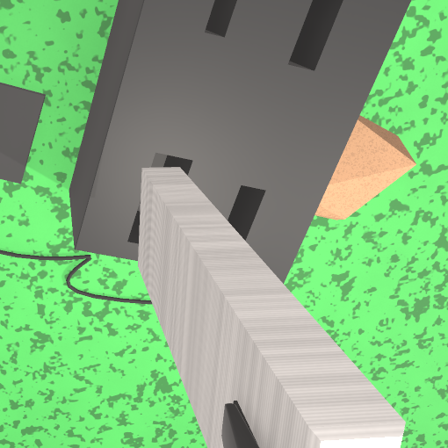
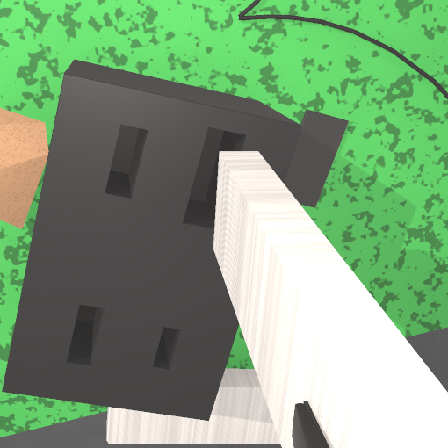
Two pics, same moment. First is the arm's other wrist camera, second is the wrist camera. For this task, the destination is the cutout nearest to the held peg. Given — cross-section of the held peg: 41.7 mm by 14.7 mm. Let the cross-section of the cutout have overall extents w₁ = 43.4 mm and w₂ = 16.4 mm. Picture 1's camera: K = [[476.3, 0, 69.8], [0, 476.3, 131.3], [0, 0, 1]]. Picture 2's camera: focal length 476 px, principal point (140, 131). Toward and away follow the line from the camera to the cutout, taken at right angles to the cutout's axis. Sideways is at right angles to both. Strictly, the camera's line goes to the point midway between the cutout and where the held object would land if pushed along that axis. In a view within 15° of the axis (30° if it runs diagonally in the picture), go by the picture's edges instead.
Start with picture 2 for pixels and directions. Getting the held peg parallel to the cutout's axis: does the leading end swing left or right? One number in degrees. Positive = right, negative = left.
-1.2
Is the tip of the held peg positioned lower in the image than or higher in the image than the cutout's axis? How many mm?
lower, 2.5 mm
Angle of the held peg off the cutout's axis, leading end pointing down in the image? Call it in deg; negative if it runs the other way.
-4.6
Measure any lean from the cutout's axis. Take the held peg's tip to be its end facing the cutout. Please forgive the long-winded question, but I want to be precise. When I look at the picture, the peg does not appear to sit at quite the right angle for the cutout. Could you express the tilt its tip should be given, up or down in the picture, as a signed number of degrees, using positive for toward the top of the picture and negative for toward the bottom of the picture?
-4.6°
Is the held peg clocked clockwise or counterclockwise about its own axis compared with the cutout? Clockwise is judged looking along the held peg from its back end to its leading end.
counterclockwise
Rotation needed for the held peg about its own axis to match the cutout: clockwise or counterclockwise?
clockwise
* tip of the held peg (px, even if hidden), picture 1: (157, 216)
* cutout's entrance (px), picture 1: (159, 202)
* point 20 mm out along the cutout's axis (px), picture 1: (170, 226)
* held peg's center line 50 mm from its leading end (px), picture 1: (198, 288)
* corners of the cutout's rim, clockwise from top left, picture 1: (155, 152), (193, 160), (162, 248), (127, 241)
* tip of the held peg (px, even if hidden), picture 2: (234, 199)
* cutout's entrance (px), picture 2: (213, 179)
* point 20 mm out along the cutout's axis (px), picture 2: (225, 197)
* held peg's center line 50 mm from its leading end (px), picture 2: (273, 277)
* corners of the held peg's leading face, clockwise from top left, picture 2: (221, 153), (253, 152), (245, 243), (215, 244)
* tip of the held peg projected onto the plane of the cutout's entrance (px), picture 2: (224, 185)
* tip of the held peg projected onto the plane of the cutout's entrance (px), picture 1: (149, 197)
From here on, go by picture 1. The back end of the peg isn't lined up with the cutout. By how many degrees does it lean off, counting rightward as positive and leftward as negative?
+3.0°
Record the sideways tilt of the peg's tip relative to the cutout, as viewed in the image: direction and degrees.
Left, 3.0°
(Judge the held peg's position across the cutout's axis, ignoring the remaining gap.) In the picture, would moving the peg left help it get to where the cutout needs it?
No
